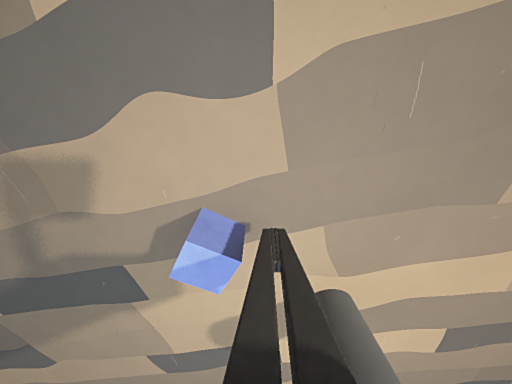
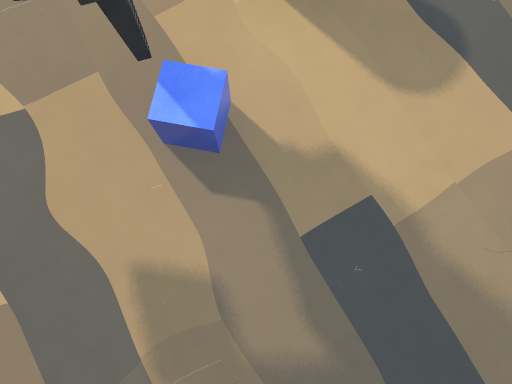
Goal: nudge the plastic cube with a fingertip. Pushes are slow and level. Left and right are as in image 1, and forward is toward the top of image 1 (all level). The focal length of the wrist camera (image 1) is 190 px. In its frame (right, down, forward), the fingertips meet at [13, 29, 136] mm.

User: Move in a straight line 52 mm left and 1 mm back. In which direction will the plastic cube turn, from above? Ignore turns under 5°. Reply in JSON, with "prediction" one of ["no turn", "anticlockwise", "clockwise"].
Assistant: {"prediction": "anticlockwise"}
